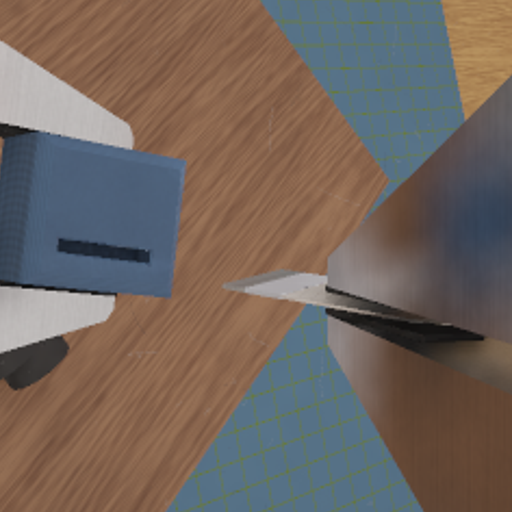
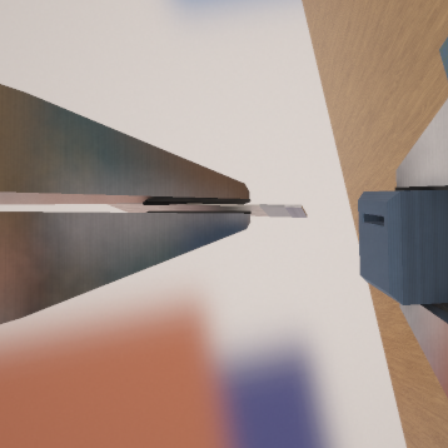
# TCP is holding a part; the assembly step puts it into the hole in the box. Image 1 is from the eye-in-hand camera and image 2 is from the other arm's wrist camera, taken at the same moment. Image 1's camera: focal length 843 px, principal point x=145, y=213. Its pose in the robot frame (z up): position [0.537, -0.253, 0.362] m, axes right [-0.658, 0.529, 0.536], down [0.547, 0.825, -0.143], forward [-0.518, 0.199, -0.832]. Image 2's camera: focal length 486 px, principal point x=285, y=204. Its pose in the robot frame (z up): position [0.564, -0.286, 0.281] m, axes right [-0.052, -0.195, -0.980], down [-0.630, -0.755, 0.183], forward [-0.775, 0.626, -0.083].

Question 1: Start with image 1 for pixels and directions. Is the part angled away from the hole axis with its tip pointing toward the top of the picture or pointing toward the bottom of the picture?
Up
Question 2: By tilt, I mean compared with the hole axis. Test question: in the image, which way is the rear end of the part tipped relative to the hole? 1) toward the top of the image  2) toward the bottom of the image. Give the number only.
2
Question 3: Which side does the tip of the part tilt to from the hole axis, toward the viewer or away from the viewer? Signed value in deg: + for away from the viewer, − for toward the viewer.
-15.2
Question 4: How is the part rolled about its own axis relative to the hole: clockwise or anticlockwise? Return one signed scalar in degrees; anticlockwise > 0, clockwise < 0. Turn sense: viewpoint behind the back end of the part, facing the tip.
12.9
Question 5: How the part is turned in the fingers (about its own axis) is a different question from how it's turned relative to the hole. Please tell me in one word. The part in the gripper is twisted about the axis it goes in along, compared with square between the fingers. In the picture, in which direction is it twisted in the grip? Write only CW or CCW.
CCW
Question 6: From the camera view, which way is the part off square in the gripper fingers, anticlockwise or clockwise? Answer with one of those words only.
anticlockwise
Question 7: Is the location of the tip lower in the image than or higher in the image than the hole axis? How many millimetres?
Lower, 1.8 mm
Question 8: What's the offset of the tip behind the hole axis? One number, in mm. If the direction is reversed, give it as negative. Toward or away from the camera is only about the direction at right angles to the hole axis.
18.2
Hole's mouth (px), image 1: x=106, y=251
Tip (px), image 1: x=253, y=278
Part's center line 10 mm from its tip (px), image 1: x=311, y=288
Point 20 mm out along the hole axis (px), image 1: x=179, y=257
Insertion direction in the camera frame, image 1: [-0.50, 0.00, 0.86]
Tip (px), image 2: x=304, y=211
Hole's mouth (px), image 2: x=372, y=219
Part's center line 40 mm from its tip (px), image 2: x=151, y=208
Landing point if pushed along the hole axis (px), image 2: x=350, y=209
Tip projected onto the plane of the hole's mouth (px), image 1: x=207, y=273
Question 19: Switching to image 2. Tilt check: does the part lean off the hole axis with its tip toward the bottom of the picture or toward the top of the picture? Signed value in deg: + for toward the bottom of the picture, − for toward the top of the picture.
3.4
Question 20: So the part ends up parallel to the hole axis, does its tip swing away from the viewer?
Yes
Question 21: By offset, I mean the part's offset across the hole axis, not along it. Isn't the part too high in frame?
Yes
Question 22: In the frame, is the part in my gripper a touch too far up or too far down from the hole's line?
up
